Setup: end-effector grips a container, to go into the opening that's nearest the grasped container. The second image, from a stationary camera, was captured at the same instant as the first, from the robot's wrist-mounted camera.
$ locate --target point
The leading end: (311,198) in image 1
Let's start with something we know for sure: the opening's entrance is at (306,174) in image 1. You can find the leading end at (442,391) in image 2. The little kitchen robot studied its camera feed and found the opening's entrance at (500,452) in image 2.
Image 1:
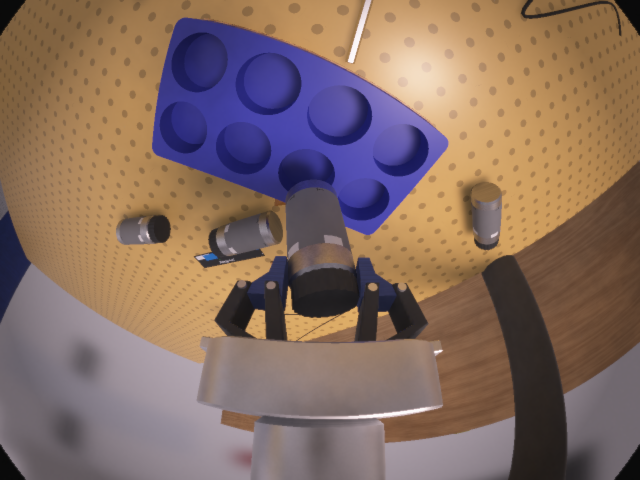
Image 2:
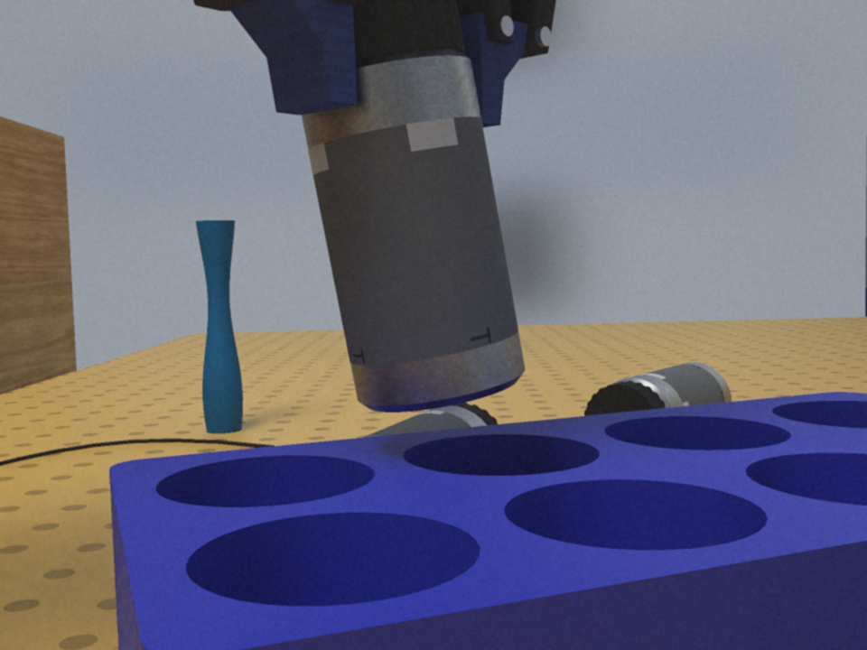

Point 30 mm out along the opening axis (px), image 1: (303,197)
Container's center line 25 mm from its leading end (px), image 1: (314,223)
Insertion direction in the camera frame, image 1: [0.02, -0.71, 0.70]
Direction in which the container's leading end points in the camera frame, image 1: [-0.12, -0.77, 0.63]
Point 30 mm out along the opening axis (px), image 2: (497,316)
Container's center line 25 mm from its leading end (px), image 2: (422,282)
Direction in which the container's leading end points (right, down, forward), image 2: [0.18, 0.98, 0.11]
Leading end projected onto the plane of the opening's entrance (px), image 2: (444,448)
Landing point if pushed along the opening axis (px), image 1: (312,189)

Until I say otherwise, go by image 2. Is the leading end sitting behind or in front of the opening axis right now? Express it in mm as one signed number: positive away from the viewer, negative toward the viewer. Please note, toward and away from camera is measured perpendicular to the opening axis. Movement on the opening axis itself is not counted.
+5

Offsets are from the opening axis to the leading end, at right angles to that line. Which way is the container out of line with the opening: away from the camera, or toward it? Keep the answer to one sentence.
It is out of line away from the camera.

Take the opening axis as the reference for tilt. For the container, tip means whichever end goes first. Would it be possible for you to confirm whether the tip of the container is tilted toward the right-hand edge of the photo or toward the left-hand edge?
It is tilted toward the right-hand edge.

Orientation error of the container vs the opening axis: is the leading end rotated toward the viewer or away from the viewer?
Away

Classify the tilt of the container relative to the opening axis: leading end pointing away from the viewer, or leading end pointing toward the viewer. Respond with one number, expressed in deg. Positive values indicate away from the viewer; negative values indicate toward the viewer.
+3
